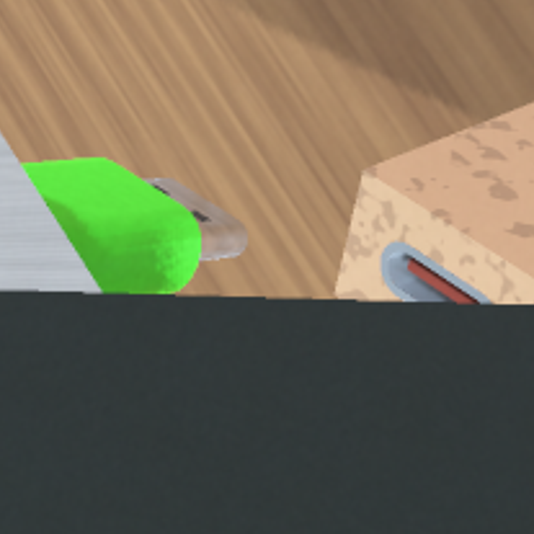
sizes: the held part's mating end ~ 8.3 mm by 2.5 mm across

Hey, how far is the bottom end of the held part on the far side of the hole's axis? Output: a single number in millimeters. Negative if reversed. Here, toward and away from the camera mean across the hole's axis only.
+10.5

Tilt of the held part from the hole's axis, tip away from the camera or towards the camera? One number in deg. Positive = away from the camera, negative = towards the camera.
+16.8

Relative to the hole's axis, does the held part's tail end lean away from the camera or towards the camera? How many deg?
Towards, 16.8°

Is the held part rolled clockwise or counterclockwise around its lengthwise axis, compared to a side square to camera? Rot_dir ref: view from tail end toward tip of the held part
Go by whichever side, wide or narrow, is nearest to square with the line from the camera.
Clockwise

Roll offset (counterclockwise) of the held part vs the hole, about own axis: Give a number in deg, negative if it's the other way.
-0.6
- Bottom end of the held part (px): [201, 216]
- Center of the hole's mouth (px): [438, 294]
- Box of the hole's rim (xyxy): [388, 251, 491, 338]
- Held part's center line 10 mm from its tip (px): [106, 227]
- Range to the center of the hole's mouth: 12.3 cm
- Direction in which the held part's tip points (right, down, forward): [0.72, -0.13, 0.68]
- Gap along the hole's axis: 6.5 mm
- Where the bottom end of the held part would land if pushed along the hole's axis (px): [273, 188]
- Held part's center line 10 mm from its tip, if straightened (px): [85, 261]
